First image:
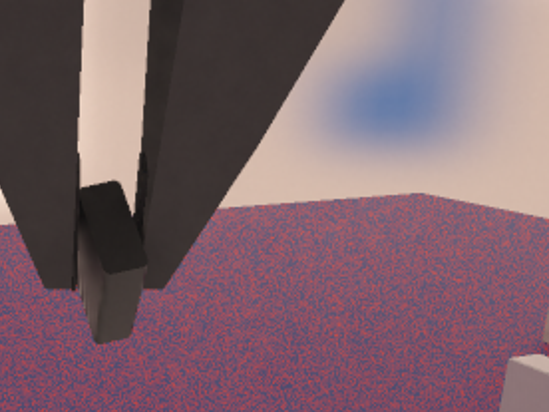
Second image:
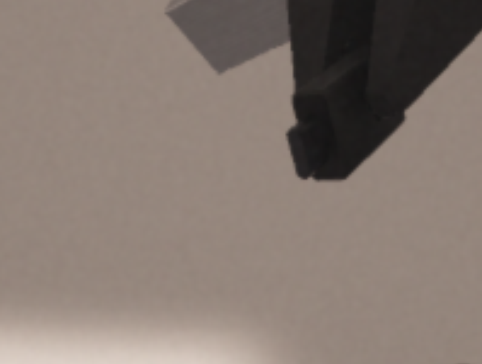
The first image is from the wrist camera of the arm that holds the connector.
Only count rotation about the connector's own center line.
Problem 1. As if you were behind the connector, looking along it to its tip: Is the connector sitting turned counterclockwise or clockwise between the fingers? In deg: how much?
Counterclockwise, 14 deg
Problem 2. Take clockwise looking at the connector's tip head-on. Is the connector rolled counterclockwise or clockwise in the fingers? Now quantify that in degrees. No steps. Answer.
Clockwise, 14 deg
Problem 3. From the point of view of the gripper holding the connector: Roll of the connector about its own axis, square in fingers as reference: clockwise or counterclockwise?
Counterclockwise
